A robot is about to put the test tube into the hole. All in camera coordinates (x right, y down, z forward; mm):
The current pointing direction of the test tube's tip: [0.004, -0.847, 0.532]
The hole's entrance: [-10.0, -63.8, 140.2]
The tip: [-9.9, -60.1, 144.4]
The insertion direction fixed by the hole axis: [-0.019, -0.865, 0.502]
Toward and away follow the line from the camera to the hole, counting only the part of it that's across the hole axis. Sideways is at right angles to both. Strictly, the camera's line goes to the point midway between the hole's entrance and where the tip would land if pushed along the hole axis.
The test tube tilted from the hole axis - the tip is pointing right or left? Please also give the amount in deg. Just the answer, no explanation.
right, 1.5 degrees

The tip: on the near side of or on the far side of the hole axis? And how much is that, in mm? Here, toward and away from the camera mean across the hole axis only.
far side, 6 mm

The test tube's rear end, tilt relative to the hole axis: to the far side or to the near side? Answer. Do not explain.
near side

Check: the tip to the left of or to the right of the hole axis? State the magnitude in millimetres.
0 mm
